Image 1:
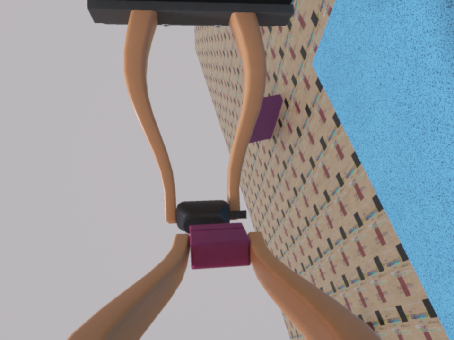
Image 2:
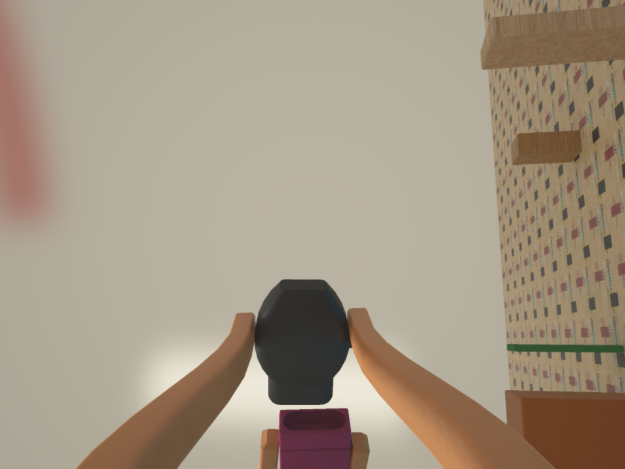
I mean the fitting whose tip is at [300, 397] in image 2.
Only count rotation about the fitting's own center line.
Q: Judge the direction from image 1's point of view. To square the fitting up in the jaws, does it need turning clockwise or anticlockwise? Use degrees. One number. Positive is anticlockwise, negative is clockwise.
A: 0
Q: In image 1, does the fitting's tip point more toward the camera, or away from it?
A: Toward
